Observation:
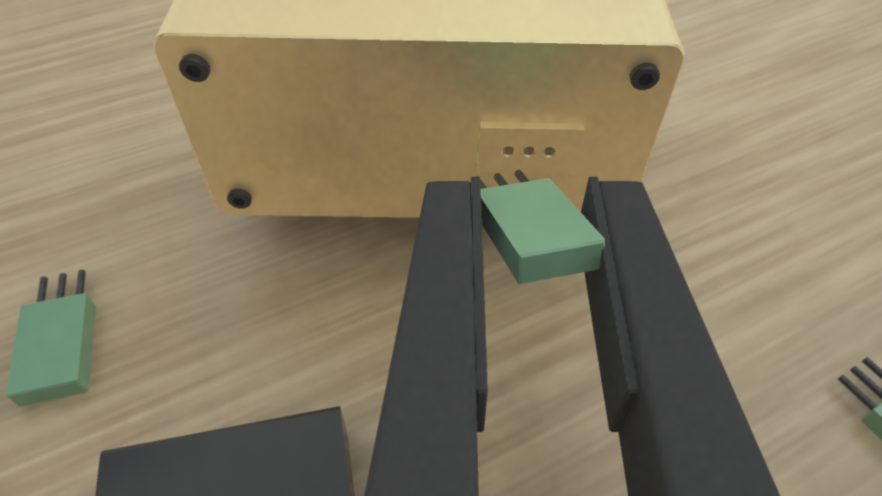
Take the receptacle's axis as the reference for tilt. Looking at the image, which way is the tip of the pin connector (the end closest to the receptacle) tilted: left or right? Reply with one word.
left

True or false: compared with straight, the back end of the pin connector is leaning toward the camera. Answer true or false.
true

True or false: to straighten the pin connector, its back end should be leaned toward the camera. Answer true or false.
false

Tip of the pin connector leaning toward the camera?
No

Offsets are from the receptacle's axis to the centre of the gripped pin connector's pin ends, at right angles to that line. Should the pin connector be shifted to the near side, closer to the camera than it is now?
No

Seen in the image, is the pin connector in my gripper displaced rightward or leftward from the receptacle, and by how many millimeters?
Leftward, 5.5 mm
